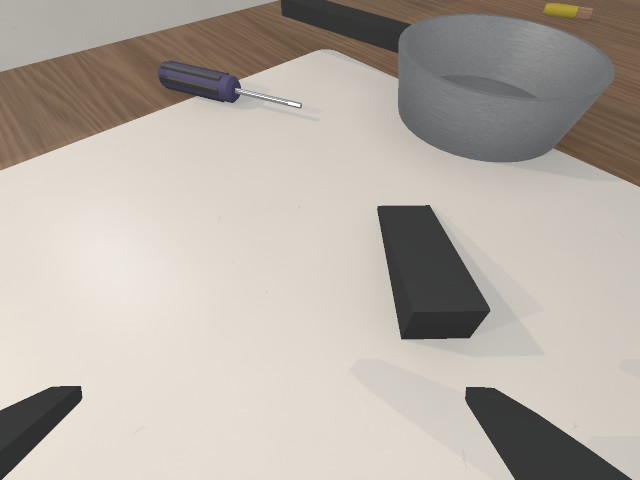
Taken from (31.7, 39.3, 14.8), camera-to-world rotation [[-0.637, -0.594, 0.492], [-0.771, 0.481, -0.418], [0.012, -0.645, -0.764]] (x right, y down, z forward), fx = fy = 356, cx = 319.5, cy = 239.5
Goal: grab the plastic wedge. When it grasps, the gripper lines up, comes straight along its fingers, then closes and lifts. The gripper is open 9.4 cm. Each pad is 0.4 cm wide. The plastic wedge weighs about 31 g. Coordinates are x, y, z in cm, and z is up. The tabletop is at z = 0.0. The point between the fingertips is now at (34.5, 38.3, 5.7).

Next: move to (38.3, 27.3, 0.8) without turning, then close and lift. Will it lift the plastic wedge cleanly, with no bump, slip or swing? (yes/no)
yes

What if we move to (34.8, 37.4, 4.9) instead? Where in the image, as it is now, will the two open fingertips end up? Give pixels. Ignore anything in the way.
(125, 369) and (464, 370)

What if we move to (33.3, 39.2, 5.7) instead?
(53, 461) and (483, 461)

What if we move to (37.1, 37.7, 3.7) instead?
(107, 333) and (390, 334)

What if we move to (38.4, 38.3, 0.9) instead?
(110, 351) and (345, 351)

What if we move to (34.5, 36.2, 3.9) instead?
(183, 365) and (487, 366)

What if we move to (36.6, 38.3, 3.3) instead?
(98, 362) and (387, 363)

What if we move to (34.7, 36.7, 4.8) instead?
(153, 358) and (482, 359)

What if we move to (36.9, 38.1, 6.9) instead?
(37, 294) and (406, 296)
